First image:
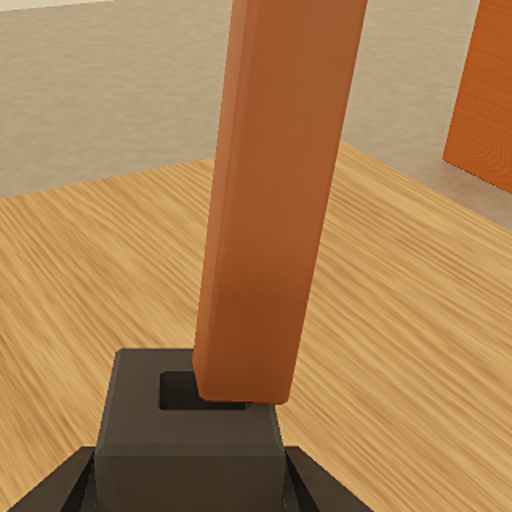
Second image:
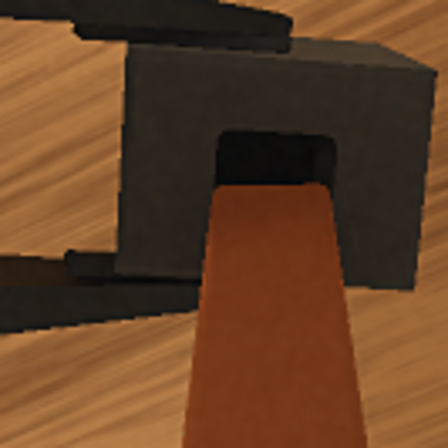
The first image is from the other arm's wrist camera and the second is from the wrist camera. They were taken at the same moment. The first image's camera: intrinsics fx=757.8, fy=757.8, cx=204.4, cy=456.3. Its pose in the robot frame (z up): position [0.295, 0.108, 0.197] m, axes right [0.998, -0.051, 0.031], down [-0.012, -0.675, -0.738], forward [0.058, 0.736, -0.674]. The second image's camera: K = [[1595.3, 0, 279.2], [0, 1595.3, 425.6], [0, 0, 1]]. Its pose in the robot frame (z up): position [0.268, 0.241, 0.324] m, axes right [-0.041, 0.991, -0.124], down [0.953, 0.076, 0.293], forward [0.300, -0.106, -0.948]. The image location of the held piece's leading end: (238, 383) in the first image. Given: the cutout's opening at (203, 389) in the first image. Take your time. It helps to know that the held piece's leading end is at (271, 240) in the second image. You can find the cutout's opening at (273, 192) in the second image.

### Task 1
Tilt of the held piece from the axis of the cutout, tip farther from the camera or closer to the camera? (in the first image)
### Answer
farther
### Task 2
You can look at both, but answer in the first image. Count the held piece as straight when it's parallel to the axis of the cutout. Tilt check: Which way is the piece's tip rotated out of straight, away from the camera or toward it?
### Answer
The tip is rotated 3.3° away from the camera.
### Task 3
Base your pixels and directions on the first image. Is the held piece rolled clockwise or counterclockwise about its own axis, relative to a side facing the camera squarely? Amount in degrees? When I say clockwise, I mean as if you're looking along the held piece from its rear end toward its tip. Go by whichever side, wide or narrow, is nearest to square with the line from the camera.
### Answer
12.5° counterclockwise
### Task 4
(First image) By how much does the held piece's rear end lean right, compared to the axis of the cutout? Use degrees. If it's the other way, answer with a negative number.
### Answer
5.9
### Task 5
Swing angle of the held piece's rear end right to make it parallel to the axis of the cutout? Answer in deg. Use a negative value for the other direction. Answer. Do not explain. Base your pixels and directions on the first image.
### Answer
-5.9
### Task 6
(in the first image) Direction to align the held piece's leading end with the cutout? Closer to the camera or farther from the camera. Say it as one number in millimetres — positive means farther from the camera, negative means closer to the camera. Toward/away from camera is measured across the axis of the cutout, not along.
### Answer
-0.4
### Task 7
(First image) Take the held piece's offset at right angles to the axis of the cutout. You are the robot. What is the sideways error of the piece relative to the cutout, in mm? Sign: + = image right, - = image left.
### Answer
+6.1 mm
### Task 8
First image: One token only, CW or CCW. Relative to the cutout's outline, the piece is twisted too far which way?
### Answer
CCW
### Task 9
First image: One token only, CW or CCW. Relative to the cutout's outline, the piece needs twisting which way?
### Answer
CW
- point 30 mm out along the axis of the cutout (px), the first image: (204, 217)
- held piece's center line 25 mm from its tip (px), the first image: (259, 244)
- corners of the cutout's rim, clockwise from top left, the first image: (160, 371), (245, 371), (251, 410), (156, 410)
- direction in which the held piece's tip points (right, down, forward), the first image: [-0.11, 0.82, 0.56]
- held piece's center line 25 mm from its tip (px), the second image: (272, 298)
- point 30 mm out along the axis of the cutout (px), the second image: (293, 232)
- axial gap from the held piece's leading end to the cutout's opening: 1.2 mm
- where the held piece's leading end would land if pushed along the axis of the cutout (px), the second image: (271, 238)
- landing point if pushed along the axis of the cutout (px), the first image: (238, 389)
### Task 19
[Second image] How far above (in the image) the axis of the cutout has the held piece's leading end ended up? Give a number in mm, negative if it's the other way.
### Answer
-6.1
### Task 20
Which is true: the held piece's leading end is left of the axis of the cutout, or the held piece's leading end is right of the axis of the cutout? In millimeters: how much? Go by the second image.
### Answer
0.4 mm left
